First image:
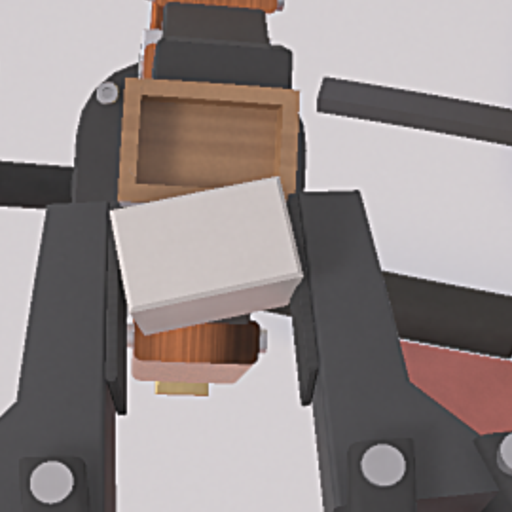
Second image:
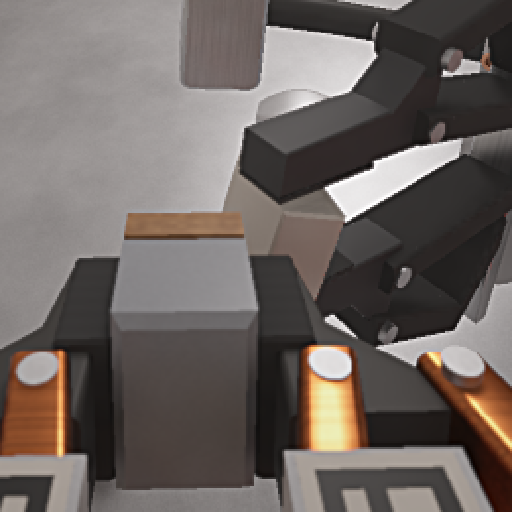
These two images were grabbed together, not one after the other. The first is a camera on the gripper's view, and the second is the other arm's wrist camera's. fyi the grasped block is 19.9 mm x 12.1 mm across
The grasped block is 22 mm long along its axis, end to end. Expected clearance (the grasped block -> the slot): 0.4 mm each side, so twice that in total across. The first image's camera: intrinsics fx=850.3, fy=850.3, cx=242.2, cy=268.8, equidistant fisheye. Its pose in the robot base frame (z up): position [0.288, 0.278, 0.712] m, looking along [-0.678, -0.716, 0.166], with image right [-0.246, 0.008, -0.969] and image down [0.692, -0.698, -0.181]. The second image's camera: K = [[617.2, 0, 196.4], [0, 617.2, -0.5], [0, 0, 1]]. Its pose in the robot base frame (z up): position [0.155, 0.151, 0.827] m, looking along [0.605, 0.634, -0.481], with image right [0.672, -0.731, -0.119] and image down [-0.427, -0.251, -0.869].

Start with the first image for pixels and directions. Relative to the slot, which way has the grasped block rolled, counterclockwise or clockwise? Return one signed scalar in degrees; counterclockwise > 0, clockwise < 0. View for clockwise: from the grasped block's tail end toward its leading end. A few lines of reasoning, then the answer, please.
Across its leading end, its midline runs from (140, 292) to (273, 264)
Matched to the slot, that would run from (139, 275) to (275, 281)
So it's rolled about 14° counterclockwise
So: 14
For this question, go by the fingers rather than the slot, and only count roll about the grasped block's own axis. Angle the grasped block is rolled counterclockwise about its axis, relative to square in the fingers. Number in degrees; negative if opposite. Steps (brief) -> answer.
Across its leading end, its midline runs from (140, 292) to (273, 264)
Square in the fingers, that would run from (139, 281) to (275, 275)
So it's rolled about 9° counterclockwise
So: 9
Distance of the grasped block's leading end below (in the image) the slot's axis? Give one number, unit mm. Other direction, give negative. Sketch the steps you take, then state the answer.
Leading end at (207, 278), slot at (210, 143)
Gap along the axis ≈ 4.8 mm
Pushed straight in, it lands at (204, 276)
Its miss has a component of 133.9 px toward the bottom of the picture
Scale that way ≈ 6.95 px/mm
Offset = 133.9 / 6.95 = 19.3 mm
So: 19.3
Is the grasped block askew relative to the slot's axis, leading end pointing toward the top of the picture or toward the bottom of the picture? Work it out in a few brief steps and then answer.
Leading end at (207, 278)
20 mm back along its center line: (205, 246)
If it were straight, that would be at (223, 285)
The difference has a component of 39.5 px toward the top of the picture
At about 8.71 px/mm, that's 39.5 / 8.71 = 4.5 mm
Its tail end leans asin(4.5 / 20) = 13° that way, so its leading end points toward the bottom of the picture
So: Down
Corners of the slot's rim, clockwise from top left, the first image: (141, 94), (283, 104), (278, 192), (135, 183)
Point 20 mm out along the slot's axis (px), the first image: (226, 124)
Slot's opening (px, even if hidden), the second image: (184, 285)
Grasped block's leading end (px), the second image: (298, 265)
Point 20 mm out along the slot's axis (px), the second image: (184, 218)
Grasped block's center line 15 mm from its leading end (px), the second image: (267, 211)
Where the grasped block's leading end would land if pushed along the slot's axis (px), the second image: (303, 284)
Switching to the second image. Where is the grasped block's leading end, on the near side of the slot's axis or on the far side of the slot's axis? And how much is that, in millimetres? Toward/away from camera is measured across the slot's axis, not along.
Far side, 3.0 mm
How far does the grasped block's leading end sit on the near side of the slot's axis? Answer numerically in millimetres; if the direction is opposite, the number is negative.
-3.0
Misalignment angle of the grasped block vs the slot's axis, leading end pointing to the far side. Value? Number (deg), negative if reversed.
9
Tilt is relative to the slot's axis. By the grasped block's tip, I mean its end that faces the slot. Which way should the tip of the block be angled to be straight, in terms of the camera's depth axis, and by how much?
Toward the camera, 9°
